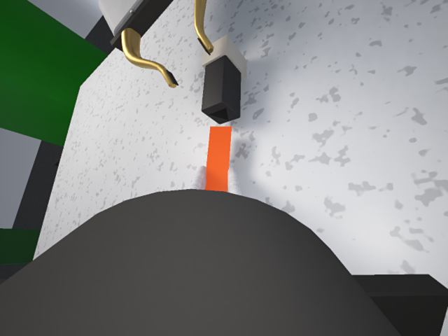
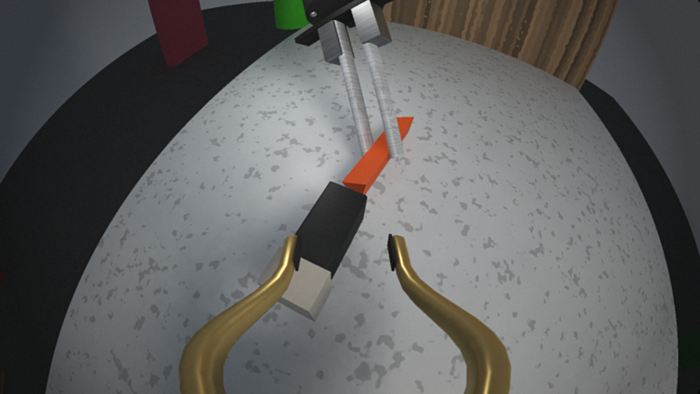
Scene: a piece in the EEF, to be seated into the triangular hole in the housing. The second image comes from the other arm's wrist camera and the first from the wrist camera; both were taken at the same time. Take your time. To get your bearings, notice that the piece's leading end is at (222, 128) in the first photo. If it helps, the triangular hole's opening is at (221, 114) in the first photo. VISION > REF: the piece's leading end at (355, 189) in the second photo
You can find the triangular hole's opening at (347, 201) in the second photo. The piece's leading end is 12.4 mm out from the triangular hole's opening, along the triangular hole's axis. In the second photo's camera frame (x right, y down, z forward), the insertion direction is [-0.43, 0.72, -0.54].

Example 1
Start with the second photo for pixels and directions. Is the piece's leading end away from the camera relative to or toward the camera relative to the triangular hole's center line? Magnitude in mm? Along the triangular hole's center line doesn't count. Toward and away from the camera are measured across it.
2.9 mm away

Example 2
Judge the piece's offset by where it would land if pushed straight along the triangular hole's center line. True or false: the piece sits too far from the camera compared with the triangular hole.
True

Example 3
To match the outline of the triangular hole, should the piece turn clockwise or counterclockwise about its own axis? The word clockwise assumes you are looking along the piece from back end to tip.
Counterclockwise

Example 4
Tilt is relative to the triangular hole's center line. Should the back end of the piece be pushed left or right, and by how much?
Left, 5.5°

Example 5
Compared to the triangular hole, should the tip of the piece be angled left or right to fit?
Right.

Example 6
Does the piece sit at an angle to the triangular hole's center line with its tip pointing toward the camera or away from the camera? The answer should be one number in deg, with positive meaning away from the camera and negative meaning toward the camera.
-2.2

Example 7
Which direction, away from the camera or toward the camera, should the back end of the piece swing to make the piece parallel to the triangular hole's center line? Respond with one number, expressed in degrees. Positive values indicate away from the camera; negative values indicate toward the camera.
-2.2

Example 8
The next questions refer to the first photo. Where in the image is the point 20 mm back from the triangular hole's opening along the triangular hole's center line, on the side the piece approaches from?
(219, 135)

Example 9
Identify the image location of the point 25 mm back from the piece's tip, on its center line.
(219, 157)

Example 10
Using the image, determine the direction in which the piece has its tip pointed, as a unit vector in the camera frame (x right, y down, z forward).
[0.07, -0.97, 0.25]

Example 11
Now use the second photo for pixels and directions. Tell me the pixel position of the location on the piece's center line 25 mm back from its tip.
(372, 166)

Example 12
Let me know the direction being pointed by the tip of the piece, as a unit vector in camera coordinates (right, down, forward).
[-0.50, 0.65, -0.57]

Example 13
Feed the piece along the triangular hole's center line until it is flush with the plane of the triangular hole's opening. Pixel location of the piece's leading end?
(347, 204)

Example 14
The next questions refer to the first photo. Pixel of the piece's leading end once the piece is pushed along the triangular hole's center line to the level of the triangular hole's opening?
(222, 116)
